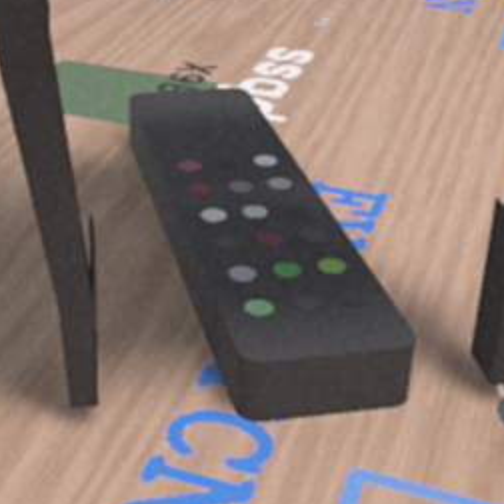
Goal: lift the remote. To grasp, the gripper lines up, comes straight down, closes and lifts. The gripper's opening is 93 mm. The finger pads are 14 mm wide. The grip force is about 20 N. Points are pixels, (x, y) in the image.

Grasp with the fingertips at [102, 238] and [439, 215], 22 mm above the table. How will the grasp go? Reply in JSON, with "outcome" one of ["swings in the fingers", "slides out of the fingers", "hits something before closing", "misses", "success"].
{"outcome": "misses"}
